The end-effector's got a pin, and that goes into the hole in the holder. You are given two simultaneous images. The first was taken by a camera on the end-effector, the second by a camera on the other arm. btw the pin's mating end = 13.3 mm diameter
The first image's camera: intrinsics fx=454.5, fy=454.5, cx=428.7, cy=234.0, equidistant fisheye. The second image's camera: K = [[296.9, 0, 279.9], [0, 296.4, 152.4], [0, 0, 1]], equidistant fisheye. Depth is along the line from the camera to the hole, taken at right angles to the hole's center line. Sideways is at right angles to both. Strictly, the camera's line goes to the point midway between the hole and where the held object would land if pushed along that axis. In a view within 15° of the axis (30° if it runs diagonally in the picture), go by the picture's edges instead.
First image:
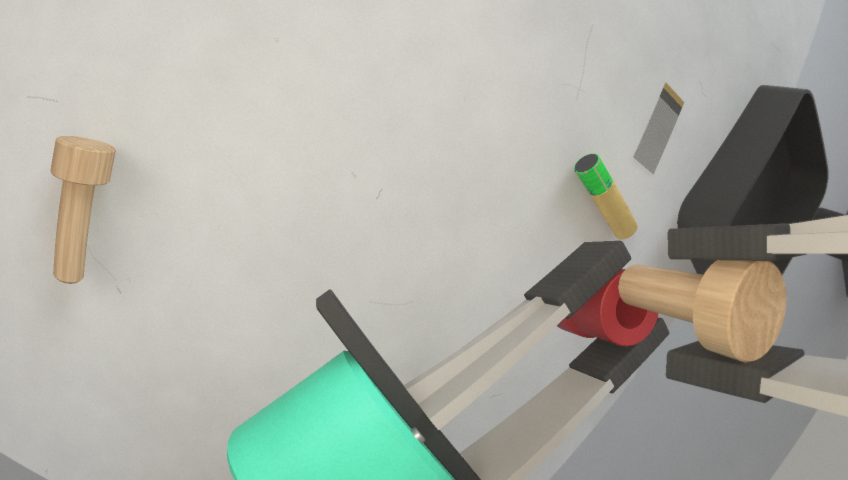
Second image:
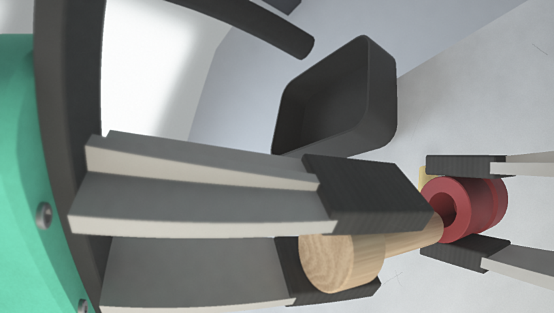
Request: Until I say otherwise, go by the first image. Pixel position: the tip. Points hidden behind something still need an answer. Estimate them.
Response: (632, 284)
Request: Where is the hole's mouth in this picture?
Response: (632, 308)
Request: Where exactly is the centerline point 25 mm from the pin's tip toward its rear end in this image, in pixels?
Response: (683, 295)
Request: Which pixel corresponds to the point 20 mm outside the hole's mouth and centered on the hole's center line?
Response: (671, 316)
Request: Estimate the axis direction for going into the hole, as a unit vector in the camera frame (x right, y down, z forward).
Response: [-0.21, 0.02, 0.98]
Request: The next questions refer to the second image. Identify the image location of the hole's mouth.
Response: (441, 210)
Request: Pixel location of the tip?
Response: (431, 226)
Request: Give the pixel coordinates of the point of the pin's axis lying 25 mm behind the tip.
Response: (390, 236)
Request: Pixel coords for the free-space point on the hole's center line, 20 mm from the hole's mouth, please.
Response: (410, 217)
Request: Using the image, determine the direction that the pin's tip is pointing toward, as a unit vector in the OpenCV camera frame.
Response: [0.88, 0.05, 0.48]
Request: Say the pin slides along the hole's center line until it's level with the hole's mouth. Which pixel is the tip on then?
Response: (431, 226)
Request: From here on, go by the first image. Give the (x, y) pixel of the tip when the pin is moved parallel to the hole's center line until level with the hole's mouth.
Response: (631, 284)
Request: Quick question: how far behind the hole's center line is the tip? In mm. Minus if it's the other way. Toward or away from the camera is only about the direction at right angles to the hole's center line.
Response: -2
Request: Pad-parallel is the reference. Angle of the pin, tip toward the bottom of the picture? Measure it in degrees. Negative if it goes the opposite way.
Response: -3
